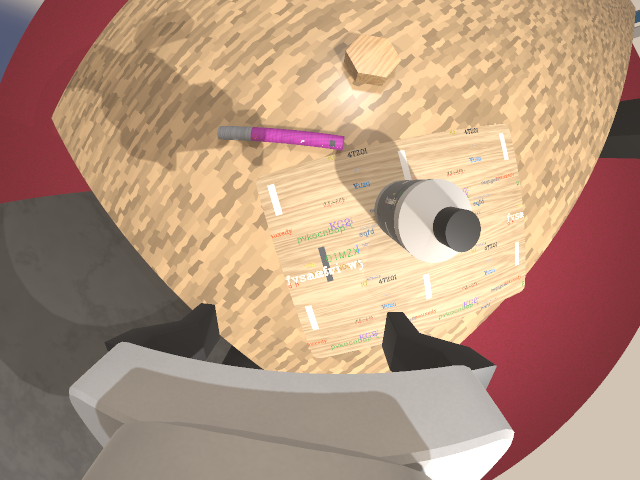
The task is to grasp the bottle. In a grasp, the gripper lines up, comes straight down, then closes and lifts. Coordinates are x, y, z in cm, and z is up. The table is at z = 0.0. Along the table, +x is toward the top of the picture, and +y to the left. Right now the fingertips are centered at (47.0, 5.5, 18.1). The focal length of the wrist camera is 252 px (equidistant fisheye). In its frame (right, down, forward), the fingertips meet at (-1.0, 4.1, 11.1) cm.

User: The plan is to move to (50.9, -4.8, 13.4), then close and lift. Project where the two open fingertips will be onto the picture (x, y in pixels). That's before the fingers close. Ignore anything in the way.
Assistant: (408, 226) and (507, 232)

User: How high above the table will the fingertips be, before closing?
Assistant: 13.4 cm

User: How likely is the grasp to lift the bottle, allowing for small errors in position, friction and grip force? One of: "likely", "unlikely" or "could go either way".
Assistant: could go either way
